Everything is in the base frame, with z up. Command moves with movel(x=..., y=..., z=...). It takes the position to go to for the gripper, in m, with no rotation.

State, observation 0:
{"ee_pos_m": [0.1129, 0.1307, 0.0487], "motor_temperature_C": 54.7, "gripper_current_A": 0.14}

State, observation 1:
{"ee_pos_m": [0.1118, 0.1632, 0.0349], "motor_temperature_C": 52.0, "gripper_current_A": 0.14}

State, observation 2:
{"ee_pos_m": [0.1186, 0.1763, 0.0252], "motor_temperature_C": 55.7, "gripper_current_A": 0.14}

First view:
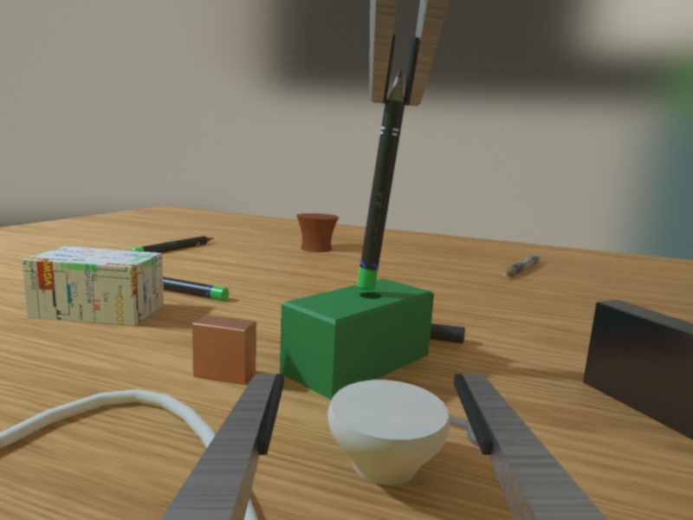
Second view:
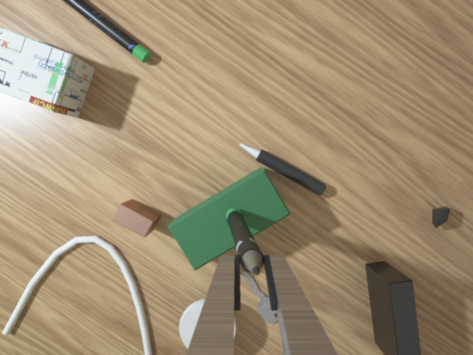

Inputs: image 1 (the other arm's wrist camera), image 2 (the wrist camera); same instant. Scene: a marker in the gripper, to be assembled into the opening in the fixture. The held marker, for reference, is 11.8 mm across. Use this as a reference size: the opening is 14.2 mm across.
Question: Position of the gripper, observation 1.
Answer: [0.1118, 0.1632, 0.0349]
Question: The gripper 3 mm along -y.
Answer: movel(x=0.1186, y=0.1733, z=0.0252)
